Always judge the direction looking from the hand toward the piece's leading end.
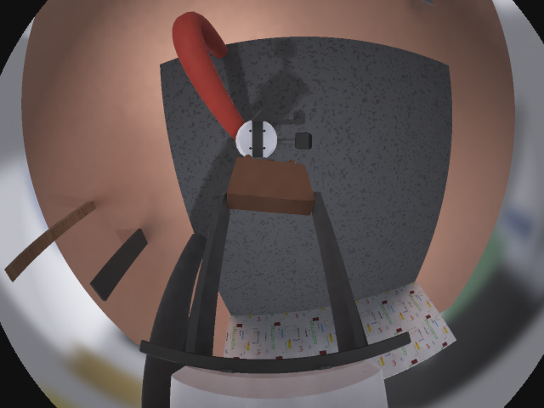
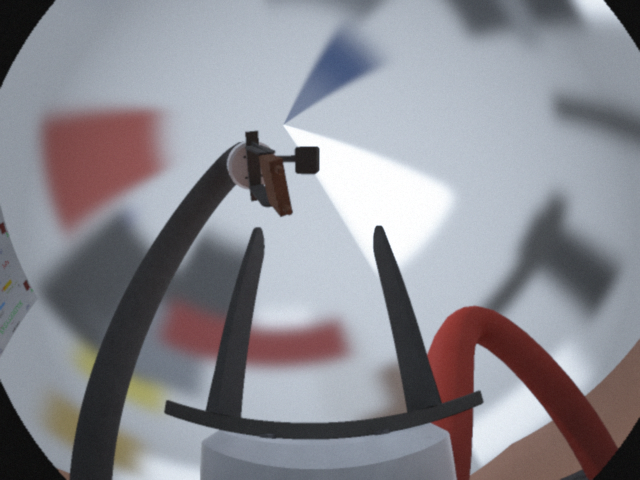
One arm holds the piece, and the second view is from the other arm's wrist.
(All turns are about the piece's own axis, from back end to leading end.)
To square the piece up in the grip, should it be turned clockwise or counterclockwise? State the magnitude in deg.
8° counterclockwise
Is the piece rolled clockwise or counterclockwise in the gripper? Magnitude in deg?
8° clockwise
